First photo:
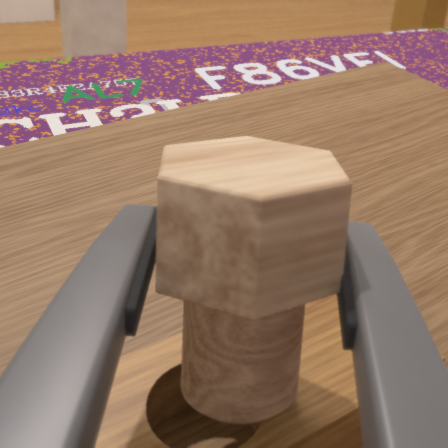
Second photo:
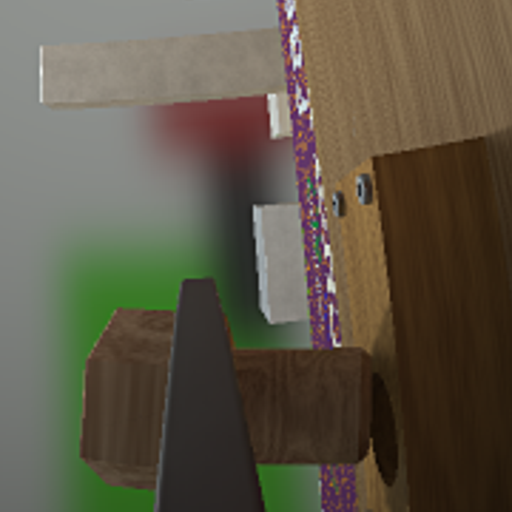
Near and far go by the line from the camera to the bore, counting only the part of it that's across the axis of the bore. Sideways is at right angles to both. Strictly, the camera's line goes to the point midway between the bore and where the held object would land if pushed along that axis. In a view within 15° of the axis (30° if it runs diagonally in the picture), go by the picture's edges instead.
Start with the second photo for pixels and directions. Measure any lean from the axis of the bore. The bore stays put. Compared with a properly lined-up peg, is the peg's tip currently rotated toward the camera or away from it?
The tip is rotated 10° toward the camera.

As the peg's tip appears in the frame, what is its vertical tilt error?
Tip tilted down

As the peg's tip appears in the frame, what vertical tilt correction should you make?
Tip tilted up

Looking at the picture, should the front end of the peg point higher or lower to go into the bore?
higher

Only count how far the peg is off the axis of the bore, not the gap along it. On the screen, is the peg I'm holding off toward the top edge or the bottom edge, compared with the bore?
top

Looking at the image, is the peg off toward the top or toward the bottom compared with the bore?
It's off toward the top of the image.
